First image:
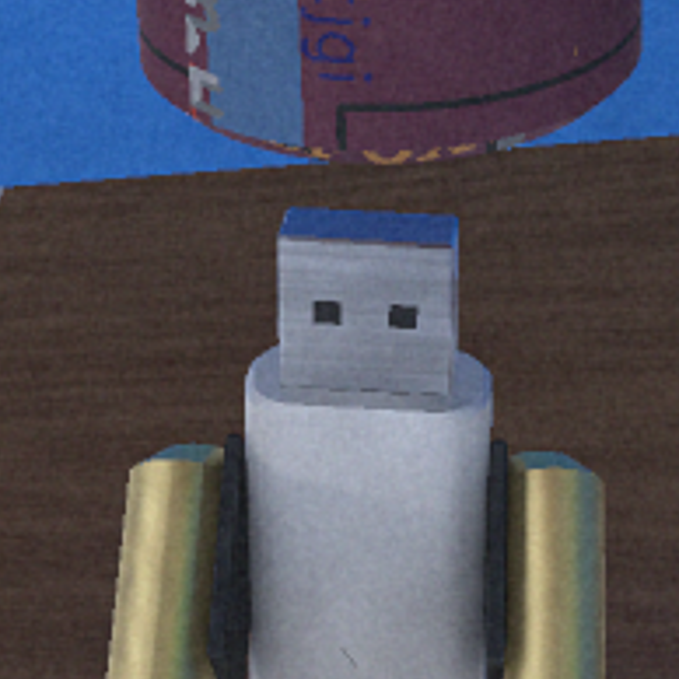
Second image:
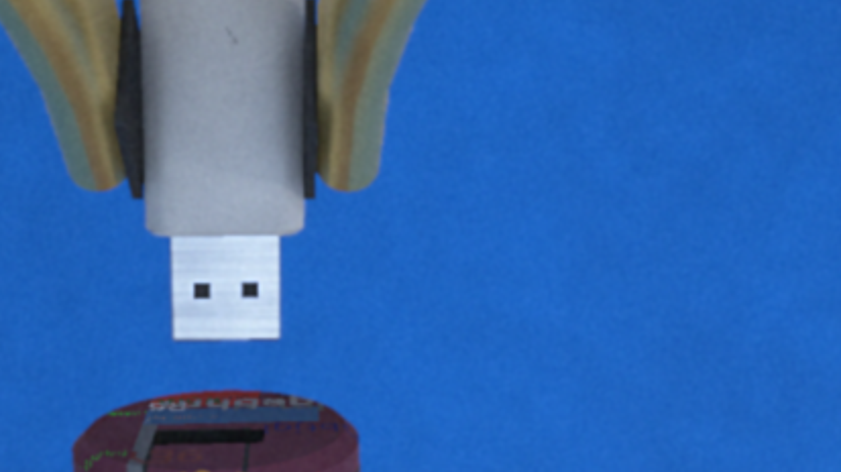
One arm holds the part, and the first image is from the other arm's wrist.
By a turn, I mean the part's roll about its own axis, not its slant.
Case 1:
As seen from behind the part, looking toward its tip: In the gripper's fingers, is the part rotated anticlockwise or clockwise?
Anticlockwise
